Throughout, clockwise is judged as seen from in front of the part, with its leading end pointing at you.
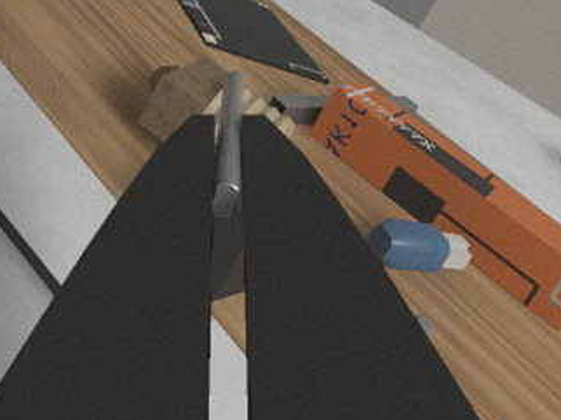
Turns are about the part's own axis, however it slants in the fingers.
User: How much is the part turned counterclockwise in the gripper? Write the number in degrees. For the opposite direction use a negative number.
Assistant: +19
